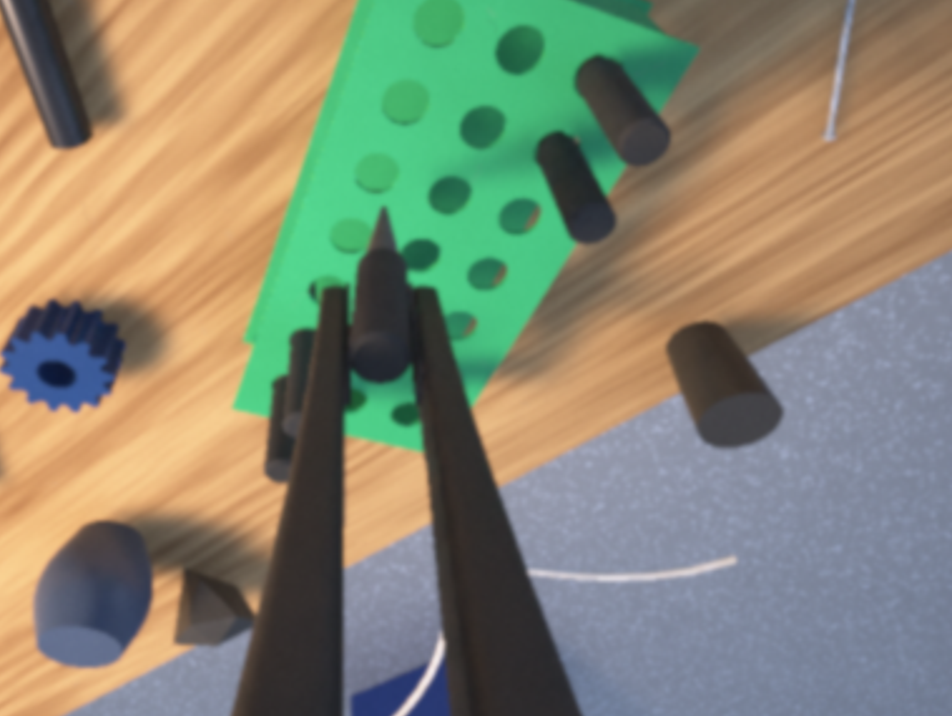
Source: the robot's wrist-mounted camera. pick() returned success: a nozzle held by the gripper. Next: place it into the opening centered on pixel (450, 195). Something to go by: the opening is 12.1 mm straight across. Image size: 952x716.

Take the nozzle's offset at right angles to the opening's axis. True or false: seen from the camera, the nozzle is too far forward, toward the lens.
True

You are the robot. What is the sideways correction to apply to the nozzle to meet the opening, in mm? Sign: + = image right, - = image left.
+17.6 mm

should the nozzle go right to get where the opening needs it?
yes

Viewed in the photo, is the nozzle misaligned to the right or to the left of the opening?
Left

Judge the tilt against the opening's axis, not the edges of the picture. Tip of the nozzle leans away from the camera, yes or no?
Yes

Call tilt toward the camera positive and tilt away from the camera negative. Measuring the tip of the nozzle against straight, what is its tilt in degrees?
-10°

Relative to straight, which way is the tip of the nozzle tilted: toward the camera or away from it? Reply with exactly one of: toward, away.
away
